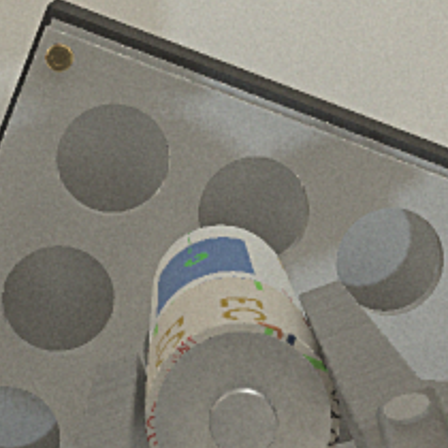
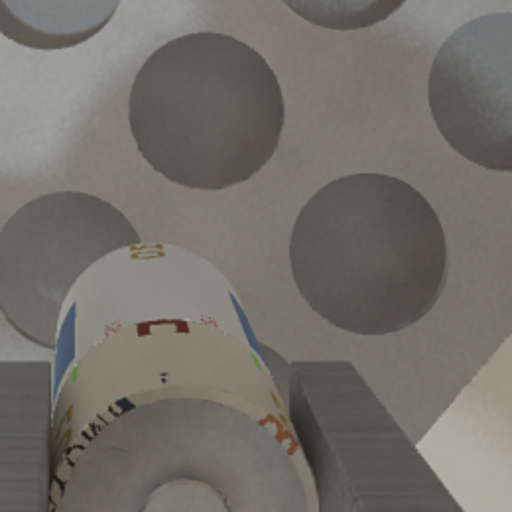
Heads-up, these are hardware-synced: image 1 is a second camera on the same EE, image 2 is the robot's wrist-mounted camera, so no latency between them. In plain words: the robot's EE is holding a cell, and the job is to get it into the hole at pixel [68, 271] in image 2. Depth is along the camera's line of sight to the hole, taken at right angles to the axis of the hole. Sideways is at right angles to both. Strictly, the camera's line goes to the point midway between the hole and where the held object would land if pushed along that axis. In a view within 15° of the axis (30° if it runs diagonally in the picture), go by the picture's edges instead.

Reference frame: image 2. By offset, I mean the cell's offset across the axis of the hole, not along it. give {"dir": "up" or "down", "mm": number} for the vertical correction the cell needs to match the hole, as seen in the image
{"dir": "up", "mm": 1}
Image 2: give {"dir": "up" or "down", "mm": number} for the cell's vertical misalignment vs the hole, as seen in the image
{"dir": "down", "mm": 1}
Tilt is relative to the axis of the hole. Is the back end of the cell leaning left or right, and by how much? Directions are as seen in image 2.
Right, 3.0°
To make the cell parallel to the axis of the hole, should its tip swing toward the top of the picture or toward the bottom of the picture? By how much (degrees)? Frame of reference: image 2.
4.5° down
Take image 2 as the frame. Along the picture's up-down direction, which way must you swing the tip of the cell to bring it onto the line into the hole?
Downward
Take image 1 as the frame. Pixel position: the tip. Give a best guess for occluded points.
[220, 292]
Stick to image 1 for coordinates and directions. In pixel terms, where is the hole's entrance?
[254, 211]
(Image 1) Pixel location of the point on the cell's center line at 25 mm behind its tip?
[229, 344]
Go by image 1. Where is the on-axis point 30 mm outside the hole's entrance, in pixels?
[279, 256]
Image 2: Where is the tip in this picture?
[151, 337]
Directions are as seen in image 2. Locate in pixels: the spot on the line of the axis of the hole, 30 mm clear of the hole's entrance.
[55, 315]
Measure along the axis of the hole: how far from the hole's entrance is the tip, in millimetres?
38 mm
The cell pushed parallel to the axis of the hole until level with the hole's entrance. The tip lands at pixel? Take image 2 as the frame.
[149, 276]
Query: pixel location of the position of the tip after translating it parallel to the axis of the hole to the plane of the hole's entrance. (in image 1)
[198, 229]
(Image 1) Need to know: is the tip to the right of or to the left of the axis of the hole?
Left
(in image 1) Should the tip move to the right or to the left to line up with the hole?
Right
